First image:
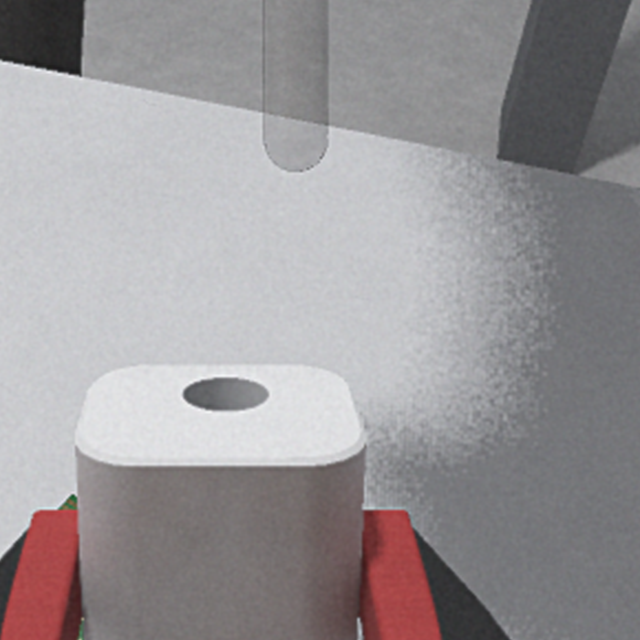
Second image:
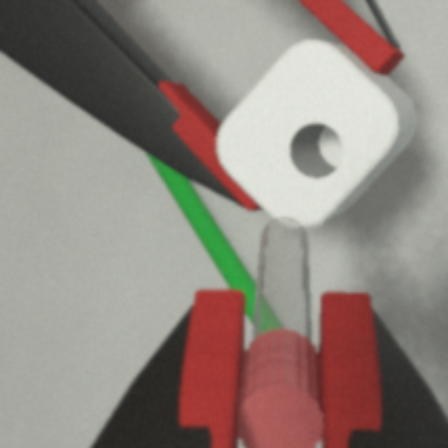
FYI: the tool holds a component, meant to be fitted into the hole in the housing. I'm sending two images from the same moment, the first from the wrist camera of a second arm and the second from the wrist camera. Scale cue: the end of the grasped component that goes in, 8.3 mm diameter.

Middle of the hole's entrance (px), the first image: (225, 393)
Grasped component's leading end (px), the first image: (295, 171)
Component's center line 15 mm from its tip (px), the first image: (295, 55)
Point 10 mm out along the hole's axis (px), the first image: (225, 319)
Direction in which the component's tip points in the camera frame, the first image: [0.00, 1.00, -0.05]
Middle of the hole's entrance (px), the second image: (316, 150)
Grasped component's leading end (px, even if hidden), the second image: (284, 232)
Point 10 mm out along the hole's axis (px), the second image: (304, 153)
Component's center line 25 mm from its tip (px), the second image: (283, 293)
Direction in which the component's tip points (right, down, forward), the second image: [0.00, -0.18, 0.98]
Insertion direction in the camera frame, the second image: [0.25, 0.05, 0.97]
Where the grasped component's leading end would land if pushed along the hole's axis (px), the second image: (318, 214)
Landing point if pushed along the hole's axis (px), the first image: (292, 367)
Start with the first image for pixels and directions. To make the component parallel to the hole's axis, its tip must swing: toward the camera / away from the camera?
Away
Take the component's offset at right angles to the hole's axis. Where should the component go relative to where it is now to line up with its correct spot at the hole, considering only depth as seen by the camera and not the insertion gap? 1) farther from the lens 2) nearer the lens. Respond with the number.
2
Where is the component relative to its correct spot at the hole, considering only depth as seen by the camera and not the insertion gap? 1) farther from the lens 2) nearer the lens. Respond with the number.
1
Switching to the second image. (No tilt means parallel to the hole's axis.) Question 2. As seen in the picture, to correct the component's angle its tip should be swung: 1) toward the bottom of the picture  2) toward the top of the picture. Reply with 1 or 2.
1
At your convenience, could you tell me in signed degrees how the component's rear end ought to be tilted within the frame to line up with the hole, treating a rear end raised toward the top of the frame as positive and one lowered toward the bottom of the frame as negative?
+13°
